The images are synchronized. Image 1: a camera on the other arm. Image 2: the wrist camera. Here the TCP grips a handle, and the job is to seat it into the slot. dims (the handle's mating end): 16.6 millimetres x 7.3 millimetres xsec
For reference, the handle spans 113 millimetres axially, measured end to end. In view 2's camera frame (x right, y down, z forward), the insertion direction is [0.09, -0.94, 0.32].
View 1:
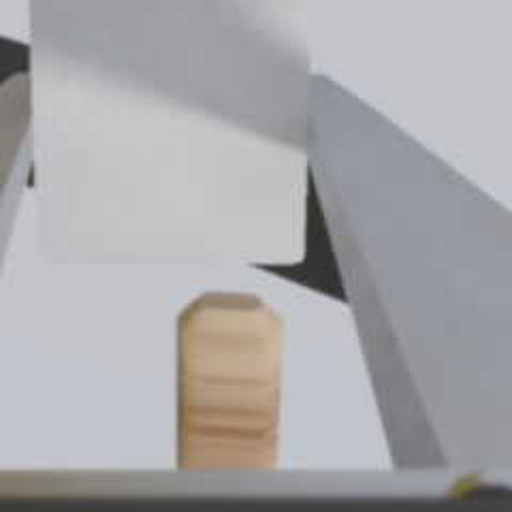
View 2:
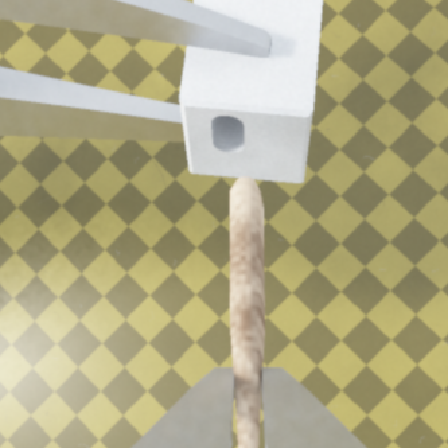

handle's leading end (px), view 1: x=230, y=300
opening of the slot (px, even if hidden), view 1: x=207, y=224
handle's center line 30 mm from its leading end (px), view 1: x=226, y=450
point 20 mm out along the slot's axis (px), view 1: x=206, y=344
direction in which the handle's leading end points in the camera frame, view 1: [0.00, -0.92, -0.40]
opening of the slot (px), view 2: x=227, y=134
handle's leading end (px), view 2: x=247, y=186
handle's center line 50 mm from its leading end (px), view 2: x=248, y=378
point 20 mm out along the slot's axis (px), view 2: x=219, y=202
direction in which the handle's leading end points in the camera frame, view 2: [-0.02, -0.95, 0.32]
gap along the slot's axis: 16.8 mm
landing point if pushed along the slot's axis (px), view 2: x=253, y=129
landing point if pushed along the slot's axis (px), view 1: x=231, y=202

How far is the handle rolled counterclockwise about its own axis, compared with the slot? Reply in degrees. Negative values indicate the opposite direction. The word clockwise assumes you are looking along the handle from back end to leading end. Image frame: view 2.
6

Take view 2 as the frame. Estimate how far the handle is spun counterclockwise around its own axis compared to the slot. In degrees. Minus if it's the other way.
6

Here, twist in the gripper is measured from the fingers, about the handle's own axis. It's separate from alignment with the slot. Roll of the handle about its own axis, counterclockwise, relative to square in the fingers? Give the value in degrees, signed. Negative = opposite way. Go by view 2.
6

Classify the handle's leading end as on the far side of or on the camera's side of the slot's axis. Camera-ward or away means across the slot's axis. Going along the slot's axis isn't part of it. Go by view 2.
camera's side

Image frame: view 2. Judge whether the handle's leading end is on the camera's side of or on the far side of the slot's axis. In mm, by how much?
camera's side, 4.3 mm

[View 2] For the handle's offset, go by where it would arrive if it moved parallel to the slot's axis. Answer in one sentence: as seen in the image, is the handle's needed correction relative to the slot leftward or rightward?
Its needed correction is leftward.

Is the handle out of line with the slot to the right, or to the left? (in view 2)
right

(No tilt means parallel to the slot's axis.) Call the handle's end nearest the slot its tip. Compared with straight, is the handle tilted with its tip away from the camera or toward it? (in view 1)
It's tilted with its tip toward the camera.

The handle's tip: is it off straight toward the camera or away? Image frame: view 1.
Toward, by 6°.
